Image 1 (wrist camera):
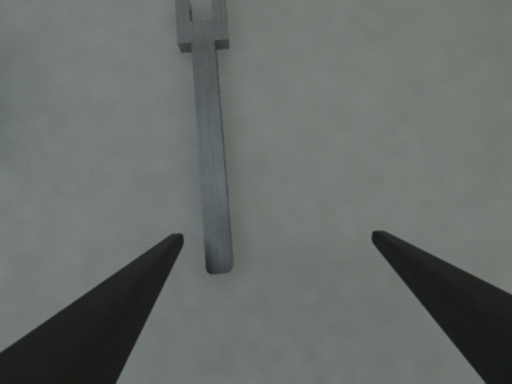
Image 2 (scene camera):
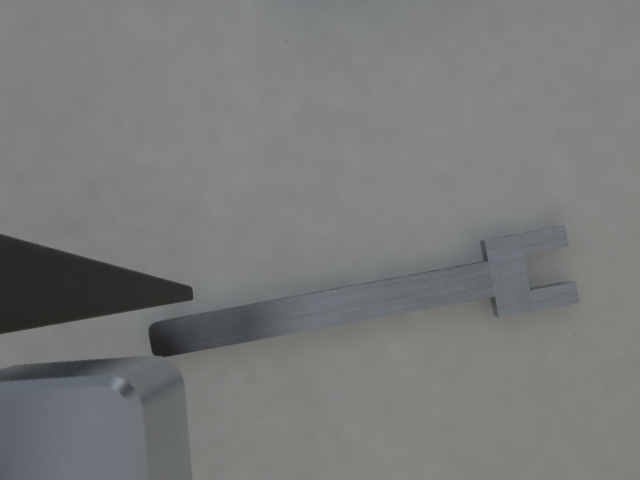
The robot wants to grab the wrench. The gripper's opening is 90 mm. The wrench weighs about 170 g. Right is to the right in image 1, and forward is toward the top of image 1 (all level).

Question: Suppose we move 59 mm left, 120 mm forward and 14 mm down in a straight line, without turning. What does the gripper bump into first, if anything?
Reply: Nothing
